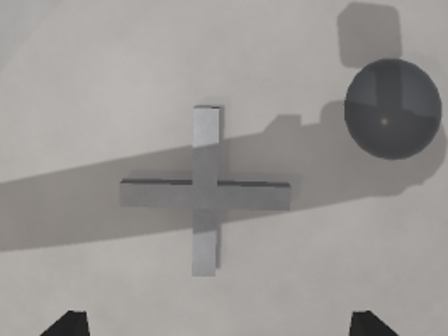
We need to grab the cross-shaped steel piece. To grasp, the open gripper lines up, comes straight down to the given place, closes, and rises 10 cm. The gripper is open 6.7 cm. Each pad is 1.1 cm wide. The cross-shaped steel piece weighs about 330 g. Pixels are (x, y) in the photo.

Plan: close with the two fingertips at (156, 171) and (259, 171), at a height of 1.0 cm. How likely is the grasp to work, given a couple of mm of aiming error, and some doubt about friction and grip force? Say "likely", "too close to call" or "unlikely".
too close to call
